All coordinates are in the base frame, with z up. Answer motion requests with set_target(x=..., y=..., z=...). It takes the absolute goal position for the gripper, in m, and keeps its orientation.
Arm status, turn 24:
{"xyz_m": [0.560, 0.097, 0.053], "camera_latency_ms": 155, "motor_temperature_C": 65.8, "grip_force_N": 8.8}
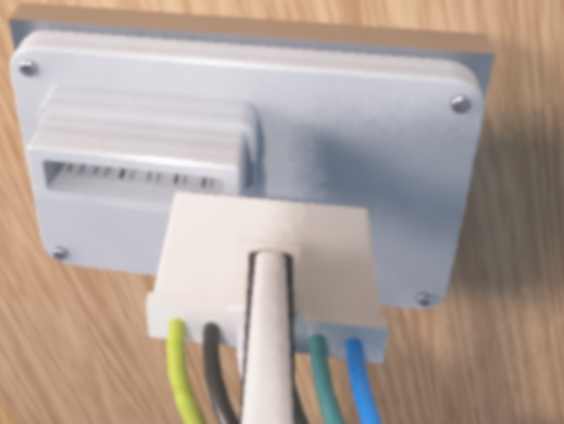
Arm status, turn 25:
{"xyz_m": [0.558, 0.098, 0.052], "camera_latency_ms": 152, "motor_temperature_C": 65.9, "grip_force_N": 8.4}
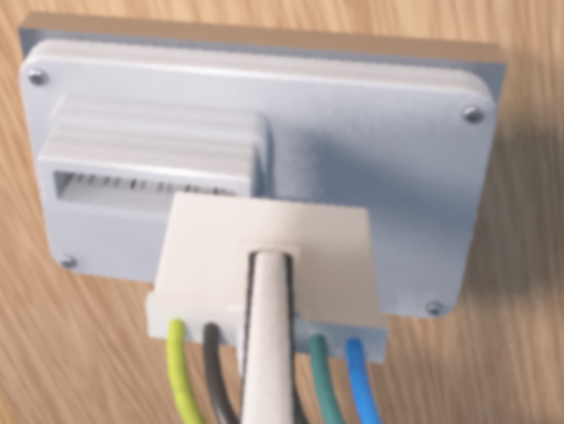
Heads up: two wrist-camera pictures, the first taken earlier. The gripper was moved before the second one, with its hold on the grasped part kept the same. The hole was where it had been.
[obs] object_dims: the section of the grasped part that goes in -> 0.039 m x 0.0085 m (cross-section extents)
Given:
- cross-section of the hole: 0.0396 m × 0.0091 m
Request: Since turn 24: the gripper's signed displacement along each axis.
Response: [-0.002, 0.001, -0.001]
